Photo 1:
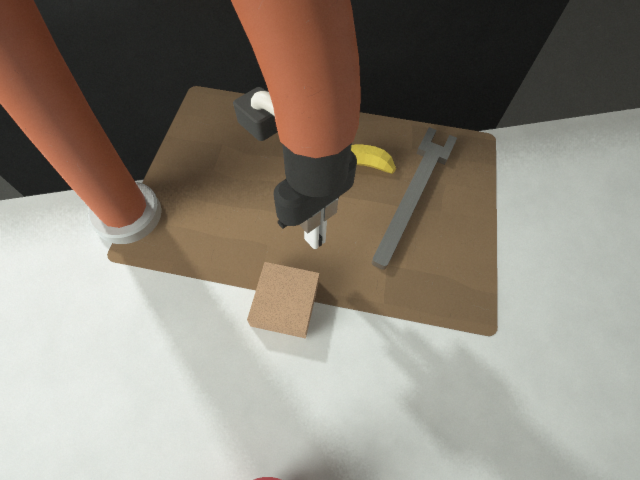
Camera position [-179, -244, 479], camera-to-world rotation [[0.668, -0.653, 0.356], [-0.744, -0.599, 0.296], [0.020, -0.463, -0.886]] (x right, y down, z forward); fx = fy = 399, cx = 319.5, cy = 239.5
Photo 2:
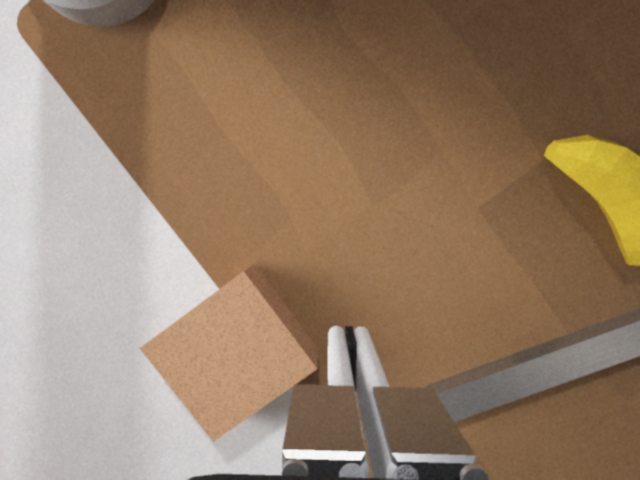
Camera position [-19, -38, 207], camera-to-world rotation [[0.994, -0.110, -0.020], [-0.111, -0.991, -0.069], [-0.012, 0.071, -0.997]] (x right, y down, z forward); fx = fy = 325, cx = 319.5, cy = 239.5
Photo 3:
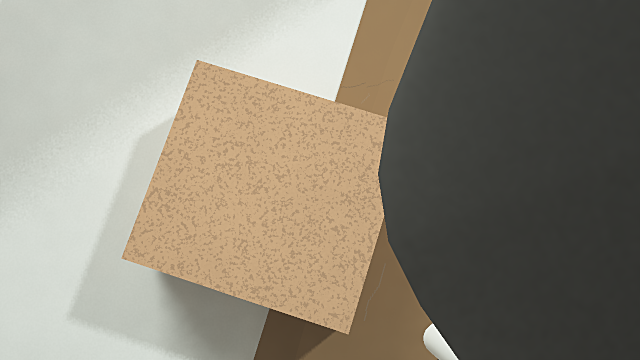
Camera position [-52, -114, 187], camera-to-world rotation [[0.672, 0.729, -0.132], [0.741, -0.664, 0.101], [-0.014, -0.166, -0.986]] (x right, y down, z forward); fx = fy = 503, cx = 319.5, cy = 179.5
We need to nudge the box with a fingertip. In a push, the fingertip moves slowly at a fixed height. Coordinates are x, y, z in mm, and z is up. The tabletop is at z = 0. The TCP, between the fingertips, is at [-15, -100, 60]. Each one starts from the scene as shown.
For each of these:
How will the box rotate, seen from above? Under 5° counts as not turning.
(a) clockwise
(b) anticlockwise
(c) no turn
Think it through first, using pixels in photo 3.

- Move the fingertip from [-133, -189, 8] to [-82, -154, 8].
Center of mass: [273, 196]
Path: [19, 237] to [185, 277]
Looking along the push, its line passes 34 mm right of the center of mass.
Pushing on the right turns it counterclockwise.
Answer: b

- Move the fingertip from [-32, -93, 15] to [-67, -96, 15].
Center of mass: [273, 196]
Path: [413, 265] to [336, 197]
Looking along the push, its line passes 14 mm right of the center of mass.
Pushing on the right turns it counterclockwise.
Answer: b

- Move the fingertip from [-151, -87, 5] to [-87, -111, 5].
Center of mass: [273, 196]
Path: [206, 25] to [268, 189]
Looking along the push, its line passes 1 mm right of the center of mass.
The fingertip meets that side 39° from head-on, so it slides along it, and the force ends up right of the center of mass.
That turns it counterclockwise.
Answer: b
